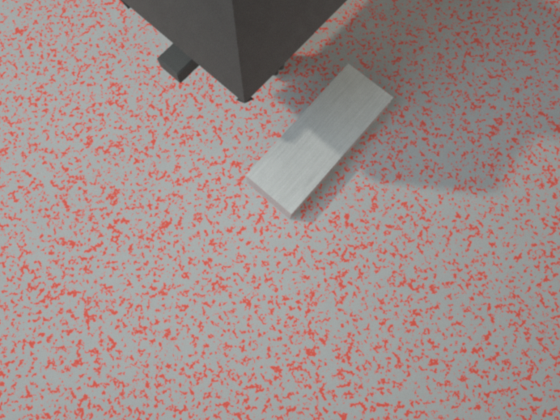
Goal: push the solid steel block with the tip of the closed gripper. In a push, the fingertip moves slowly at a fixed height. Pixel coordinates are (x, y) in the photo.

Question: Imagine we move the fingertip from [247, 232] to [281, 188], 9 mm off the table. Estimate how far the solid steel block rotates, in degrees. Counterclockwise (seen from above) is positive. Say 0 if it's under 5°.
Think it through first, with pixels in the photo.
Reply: In the photo, it goes mostly up.
The center of mass is at [319, 140].
The push's line passes through the center of mass.
Pushing up, through the center of mass, slides it with almost no turn.
Answer: 0
